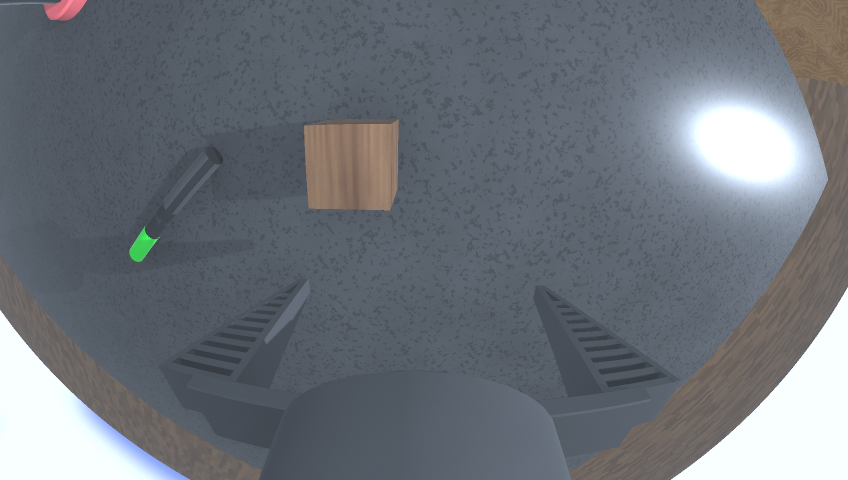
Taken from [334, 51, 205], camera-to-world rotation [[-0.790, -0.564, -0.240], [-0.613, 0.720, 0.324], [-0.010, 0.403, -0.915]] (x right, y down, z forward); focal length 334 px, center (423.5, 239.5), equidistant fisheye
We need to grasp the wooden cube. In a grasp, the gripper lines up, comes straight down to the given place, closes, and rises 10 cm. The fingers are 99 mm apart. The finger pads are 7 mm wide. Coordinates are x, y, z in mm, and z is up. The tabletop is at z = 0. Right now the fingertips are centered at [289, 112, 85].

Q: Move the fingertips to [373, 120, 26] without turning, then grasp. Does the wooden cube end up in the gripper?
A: No

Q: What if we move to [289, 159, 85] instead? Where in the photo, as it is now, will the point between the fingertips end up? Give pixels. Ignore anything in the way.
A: [363, 352]

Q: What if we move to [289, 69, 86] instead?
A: [491, 215]

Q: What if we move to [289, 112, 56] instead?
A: [422, 259]

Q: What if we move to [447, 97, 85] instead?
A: [155, 59]

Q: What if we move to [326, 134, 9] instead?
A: [355, 217]

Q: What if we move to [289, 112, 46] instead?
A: [423, 250]

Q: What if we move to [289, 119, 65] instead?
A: [414, 277]

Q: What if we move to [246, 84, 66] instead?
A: [526, 276]
